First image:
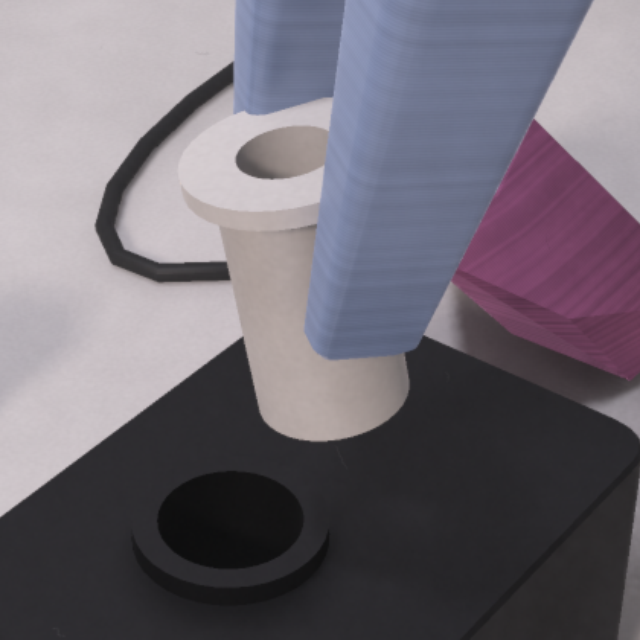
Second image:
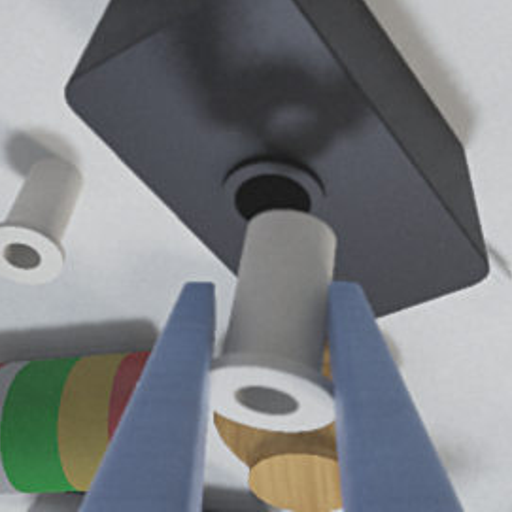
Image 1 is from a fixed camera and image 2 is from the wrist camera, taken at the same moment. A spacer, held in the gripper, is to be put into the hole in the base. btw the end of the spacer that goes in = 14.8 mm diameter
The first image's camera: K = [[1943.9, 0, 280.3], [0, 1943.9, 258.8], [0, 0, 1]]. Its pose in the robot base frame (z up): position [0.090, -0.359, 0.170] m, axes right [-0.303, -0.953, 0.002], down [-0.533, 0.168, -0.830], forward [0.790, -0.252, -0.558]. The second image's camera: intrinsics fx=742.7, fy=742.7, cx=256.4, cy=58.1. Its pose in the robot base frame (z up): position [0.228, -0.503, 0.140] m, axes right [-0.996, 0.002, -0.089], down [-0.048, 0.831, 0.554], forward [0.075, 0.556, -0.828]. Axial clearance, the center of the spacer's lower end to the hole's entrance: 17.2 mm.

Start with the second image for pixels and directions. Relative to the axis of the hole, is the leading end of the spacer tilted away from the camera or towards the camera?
Towards

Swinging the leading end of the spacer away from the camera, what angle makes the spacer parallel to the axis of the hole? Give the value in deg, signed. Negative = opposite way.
9

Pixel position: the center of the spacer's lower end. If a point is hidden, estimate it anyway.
(291, 237)

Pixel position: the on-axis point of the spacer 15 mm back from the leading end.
(278, 320)

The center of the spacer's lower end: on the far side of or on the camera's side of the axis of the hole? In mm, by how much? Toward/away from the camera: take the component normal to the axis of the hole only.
9.6 mm to the camera's side

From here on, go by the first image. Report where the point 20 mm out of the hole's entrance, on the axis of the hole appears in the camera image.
(227, 362)

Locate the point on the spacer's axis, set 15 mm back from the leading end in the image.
(308, 264)

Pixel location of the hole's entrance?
(230, 518)

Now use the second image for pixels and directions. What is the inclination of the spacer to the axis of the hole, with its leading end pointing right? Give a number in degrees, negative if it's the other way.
4

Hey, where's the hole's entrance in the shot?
(272, 202)

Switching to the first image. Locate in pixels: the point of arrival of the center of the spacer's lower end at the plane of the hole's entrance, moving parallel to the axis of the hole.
(330, 526)

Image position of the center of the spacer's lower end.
(333, 393)

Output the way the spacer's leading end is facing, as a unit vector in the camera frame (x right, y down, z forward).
[0.17, 0.83, 0.53]

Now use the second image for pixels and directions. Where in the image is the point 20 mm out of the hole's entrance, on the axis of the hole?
(264, 286)

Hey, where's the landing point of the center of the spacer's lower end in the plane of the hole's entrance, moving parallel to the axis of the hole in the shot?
(295, 167)

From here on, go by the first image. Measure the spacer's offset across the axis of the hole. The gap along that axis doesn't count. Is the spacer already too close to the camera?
Yes

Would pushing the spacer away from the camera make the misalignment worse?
No
